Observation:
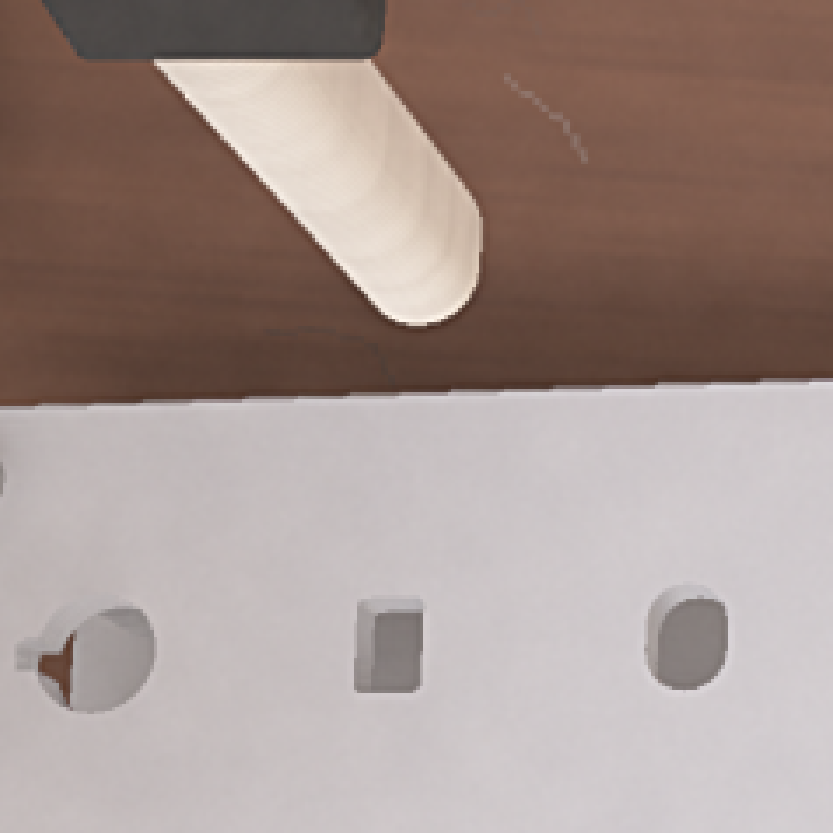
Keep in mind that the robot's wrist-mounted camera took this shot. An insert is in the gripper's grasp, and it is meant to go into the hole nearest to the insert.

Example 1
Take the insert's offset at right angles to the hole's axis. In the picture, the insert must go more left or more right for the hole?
More left

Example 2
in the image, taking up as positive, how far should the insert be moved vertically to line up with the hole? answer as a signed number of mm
-1.6 mm
